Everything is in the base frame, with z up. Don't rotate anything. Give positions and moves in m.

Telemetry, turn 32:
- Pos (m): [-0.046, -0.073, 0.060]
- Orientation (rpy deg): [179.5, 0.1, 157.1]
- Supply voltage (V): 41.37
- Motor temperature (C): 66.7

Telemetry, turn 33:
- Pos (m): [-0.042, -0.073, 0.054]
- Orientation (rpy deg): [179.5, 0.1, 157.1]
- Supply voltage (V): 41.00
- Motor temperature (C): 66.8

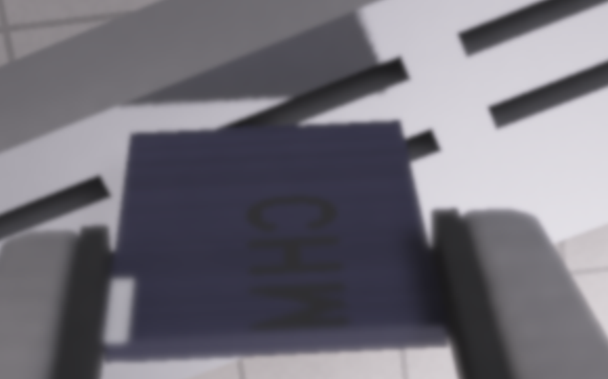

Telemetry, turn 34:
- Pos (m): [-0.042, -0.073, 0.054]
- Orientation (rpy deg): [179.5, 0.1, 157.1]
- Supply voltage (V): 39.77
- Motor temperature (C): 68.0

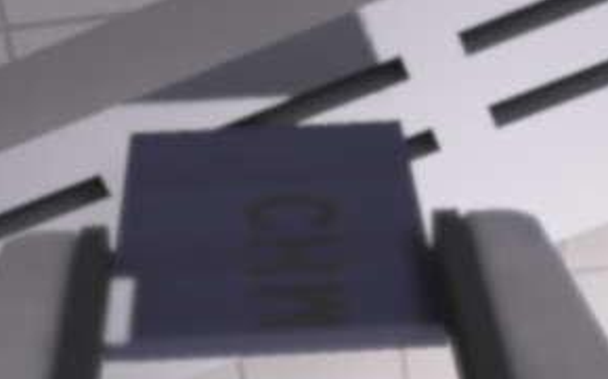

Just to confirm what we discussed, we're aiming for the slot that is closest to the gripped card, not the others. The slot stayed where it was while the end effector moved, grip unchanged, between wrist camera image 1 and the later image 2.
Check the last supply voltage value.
39.77 V
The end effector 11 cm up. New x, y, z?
[-0.042, -0.073, 0.164]
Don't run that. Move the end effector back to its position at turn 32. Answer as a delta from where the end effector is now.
[-0.004, 0.000, 0.006]
